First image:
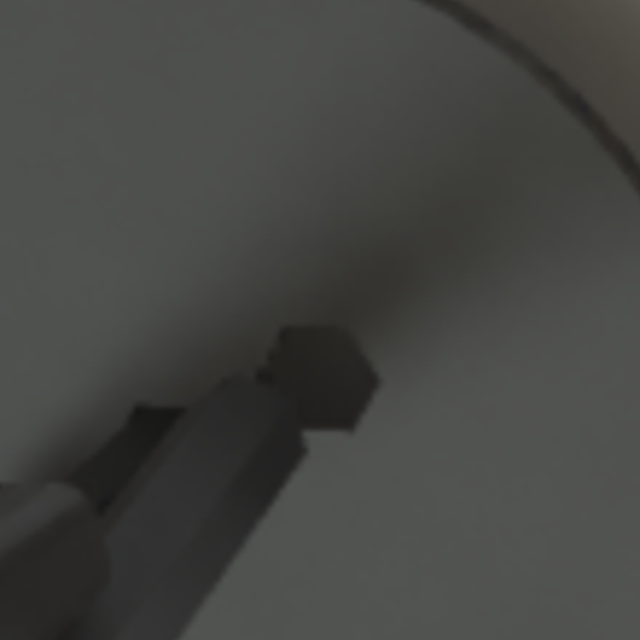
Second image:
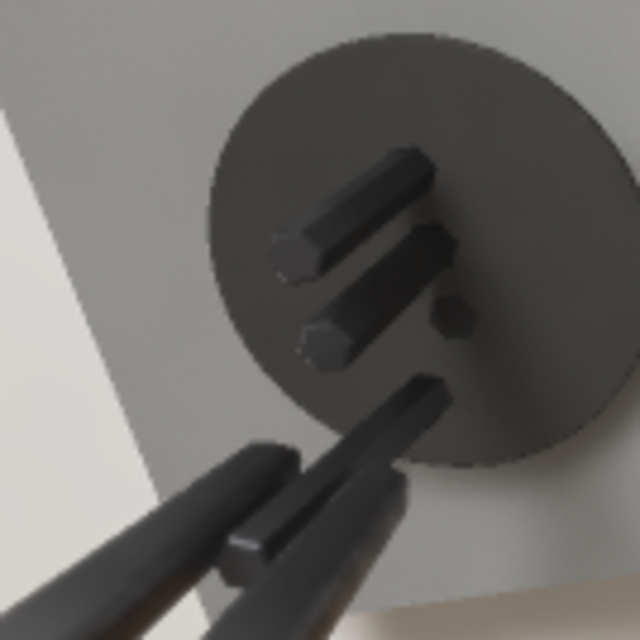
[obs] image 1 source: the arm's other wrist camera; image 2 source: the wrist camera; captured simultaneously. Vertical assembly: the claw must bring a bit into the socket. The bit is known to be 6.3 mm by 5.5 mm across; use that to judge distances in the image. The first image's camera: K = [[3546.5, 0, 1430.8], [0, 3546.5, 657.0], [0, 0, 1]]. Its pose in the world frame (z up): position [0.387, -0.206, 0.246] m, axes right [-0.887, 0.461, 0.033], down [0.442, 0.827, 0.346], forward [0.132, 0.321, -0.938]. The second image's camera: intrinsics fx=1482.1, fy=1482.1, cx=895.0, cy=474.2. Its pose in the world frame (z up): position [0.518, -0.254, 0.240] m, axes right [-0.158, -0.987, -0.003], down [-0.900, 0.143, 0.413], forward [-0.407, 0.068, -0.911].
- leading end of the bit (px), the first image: [250, 427]
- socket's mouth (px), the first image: [318, 379]
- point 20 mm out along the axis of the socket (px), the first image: [219, 482]
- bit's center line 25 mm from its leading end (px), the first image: [103, 625]
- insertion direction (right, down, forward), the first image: [-0.03, -0.35, 0.94]
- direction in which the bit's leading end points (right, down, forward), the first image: [-0.03, -0.42, 0.91]
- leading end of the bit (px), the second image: [429, 394]
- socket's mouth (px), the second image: [453, 317]
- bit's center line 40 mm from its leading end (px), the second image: [282, 529]
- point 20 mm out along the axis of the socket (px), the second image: [409, 368]
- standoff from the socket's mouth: 20.9 mm
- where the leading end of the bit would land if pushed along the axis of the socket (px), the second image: [473, 339]
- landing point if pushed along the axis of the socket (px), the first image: [352, 323]

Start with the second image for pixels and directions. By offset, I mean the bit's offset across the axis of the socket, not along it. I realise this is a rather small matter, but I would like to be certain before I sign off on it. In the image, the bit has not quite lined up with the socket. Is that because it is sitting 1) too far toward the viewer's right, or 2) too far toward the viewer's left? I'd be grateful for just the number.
1

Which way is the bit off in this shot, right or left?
It's off to the right.

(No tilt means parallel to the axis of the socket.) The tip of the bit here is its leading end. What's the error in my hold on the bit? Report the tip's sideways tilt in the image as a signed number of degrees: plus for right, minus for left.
4°

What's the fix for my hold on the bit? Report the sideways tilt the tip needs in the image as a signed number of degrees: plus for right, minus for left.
-4°

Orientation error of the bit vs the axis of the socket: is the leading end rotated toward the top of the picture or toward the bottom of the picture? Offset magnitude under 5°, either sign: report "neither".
neither

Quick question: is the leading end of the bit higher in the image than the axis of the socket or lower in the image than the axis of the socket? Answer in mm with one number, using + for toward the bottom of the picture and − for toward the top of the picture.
+3.2

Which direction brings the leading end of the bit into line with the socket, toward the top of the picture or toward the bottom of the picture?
up

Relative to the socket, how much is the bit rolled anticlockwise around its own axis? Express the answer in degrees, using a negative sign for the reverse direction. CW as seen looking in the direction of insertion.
-22

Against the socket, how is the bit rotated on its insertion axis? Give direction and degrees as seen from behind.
Clockwise 22°
